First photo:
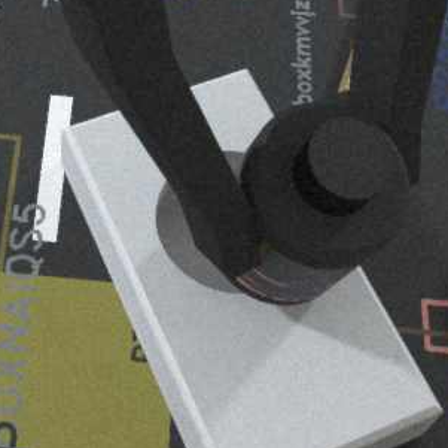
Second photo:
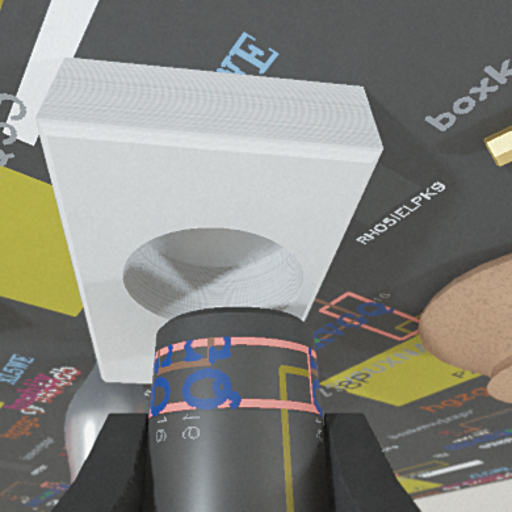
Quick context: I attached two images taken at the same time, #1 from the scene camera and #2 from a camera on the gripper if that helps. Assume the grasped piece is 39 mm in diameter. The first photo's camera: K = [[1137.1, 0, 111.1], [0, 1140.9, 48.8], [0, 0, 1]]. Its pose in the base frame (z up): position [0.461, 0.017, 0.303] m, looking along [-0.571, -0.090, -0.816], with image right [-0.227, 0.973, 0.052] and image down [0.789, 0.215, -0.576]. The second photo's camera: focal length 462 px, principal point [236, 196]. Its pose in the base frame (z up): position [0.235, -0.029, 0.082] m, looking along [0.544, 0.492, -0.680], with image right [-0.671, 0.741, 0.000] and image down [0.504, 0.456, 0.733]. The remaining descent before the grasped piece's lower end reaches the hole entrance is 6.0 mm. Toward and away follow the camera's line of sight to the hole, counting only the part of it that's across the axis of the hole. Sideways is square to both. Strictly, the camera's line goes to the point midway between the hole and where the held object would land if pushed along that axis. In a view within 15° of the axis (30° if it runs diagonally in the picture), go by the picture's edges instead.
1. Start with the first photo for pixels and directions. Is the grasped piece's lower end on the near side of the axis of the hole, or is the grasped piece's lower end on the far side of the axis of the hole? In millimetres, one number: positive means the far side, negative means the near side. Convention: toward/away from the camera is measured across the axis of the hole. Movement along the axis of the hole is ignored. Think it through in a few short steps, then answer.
The first photo: leading end at [275, 234], hole at [233, 219]
The second photo: leading end at [235, 329], hole at [213, 284]
Let g be the gap along the axis, d the offset away from the first photo's camera, and s the offset to the right in the first photo
s ≈ 12.0 mm
In the first photo it looks -0.5 mm out along the axis: 0.47 g + 0.88 d - 0.03 s = -0.5
In the second photo it looks 10.9 mm out along the axis: 0.85 g - 0.36 d + 0.39 s = 10.9
Solving: g = 5.9 mm, d = -3.3 mm
=> -3.3
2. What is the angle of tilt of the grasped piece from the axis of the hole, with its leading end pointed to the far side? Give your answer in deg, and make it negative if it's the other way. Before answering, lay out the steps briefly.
Leading end at [275, 234]
50 mm back along its center line: [336, 172]
If it were straight, that would be at [312, 139]
The difference has a component of 20.8 px to the near side
At about 3.65 px/mm, that's 20.8 / 3.65 = 5.7 mm
Its rear end leans asin(5.7 / 50) = 7° that way, so its leading end points to the far side
=> 7
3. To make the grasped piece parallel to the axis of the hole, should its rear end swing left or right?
left
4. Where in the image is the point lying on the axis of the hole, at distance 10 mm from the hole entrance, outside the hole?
[239, 202]
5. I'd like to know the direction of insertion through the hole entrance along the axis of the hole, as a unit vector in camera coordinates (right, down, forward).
[-0.05, 0.58, 0.82]
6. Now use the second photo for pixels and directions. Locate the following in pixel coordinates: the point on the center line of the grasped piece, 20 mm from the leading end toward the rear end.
[235, 416]
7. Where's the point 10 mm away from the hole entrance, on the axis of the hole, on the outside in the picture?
[212, 322]
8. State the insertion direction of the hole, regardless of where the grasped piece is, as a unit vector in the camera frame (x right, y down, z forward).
[0.00, -0.73, 0.68]
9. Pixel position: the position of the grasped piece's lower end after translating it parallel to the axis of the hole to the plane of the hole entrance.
[235, 307]
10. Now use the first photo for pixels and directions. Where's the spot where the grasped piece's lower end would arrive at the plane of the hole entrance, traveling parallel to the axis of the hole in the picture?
[271, 244]
